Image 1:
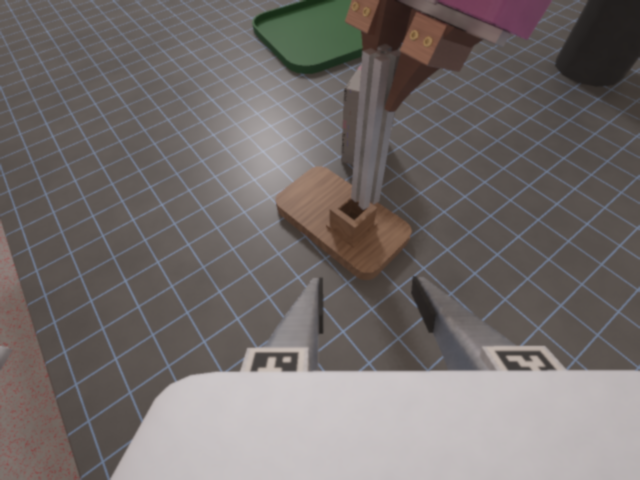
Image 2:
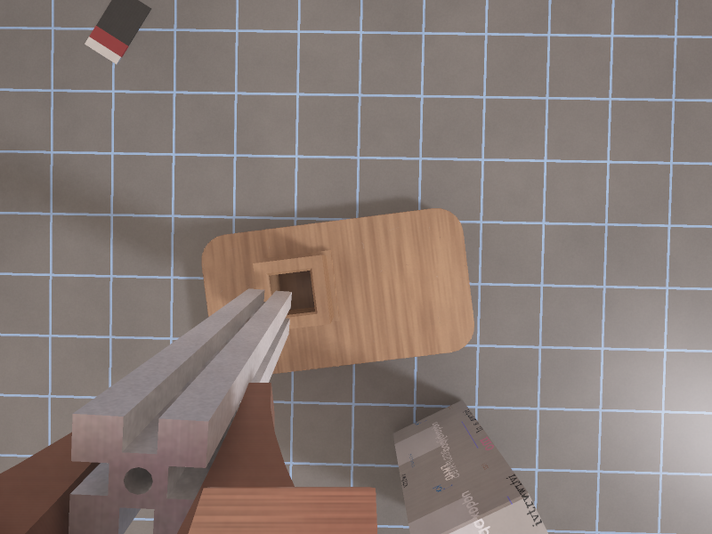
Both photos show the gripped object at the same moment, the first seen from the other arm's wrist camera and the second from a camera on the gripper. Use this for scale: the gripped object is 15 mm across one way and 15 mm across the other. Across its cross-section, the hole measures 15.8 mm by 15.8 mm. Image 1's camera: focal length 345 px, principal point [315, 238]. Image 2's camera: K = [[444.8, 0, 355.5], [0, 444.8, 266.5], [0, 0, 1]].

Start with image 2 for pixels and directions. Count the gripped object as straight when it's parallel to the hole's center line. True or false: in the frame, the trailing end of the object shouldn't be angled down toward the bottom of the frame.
True

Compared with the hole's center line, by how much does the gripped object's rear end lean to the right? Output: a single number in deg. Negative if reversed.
+3.9

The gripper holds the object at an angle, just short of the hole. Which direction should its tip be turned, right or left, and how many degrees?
Right, 3.9 degrees

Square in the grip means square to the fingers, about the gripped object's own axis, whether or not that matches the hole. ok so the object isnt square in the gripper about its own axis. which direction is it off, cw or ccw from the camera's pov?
cw

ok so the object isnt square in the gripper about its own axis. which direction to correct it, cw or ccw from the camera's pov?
ccw

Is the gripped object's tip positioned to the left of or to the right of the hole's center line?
left

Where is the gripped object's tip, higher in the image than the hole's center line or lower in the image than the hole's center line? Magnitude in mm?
lower, 5.3 mm

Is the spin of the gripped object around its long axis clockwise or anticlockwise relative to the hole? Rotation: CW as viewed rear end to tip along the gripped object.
clockwise

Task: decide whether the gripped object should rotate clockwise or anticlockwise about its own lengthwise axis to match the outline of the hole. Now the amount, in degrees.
anticlockwise, 11.8°
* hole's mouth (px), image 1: [353, 208]
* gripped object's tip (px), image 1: [364, 199]
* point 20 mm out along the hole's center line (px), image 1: [354, 191]
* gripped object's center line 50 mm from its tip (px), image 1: [371, 143]
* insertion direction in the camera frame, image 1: [0.03, 0.55, 0.84]
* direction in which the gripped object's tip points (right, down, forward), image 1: [0.02, 0.62, 0.78]
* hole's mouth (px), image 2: [291, 293]
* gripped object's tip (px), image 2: [268, 311]
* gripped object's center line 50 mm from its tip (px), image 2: [239, 349]
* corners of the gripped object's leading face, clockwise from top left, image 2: [248, 288], [291, 291], [288, 333], [245, 330]
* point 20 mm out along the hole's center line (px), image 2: [282, 298]
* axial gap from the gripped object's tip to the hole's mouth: 12.1 mm
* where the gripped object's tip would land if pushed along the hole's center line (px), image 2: [275, 307]
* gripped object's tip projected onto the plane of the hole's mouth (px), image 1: [363, 209]

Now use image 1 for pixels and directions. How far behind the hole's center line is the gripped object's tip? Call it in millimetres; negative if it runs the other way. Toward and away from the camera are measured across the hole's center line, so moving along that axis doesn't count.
-0.2
